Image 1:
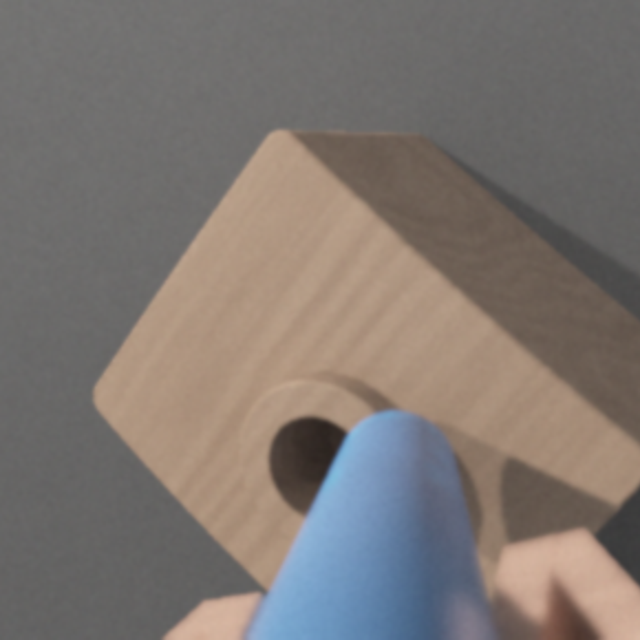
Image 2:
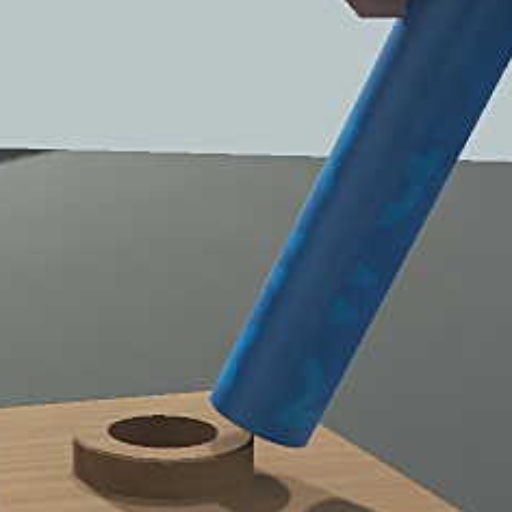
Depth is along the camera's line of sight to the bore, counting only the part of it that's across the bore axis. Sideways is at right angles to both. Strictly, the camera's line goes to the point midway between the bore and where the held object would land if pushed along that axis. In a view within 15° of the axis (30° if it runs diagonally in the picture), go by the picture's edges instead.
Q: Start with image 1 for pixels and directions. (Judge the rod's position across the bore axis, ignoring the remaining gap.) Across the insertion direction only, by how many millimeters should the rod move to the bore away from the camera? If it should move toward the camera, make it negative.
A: +11 mm
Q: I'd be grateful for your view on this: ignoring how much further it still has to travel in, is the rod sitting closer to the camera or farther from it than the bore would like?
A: closer
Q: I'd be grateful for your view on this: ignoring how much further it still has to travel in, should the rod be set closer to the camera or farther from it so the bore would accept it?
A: farther
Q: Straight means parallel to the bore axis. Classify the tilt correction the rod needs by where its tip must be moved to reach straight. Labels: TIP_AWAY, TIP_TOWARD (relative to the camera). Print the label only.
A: TIP_TOWARD
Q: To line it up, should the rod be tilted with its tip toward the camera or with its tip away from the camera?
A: Tilt it 23° with its tip toward the camera.
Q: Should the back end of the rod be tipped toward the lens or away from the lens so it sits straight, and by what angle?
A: Away from the lens, 23°
